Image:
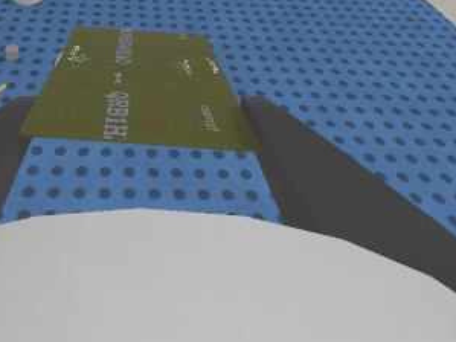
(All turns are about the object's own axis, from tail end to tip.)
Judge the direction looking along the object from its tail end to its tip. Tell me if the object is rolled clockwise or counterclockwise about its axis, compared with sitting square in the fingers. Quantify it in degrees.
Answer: 4° clockwise
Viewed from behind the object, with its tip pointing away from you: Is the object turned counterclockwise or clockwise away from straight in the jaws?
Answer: Clockwise
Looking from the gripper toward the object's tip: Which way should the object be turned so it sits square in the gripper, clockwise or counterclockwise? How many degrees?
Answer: 4° counterclockwise
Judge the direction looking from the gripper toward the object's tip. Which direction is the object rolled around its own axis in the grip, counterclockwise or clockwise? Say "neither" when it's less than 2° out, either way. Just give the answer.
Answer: Clockwise
